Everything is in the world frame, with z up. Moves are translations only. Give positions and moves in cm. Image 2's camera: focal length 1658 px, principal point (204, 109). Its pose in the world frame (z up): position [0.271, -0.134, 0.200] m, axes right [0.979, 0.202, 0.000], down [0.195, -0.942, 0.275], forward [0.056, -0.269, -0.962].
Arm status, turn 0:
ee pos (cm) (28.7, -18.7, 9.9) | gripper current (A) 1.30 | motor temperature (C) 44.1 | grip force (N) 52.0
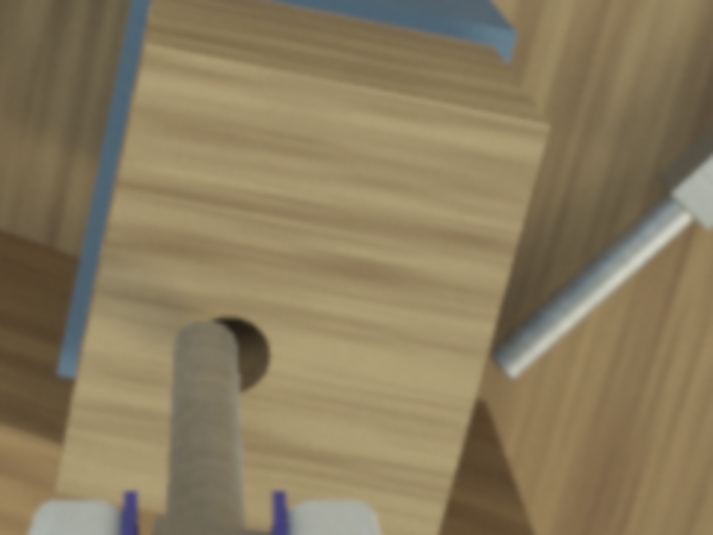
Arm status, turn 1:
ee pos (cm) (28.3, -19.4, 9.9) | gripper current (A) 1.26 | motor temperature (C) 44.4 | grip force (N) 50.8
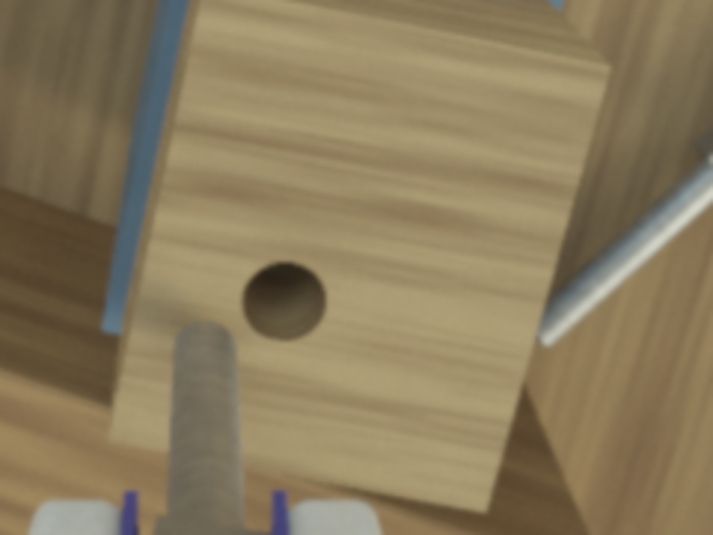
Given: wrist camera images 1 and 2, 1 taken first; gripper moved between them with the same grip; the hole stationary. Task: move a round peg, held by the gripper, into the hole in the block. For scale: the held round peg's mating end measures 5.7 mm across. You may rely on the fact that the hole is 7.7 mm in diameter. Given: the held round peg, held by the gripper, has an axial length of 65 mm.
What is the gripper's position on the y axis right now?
-19.4 cm
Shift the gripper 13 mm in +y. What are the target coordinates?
(28.3, -18.1, 9.9)
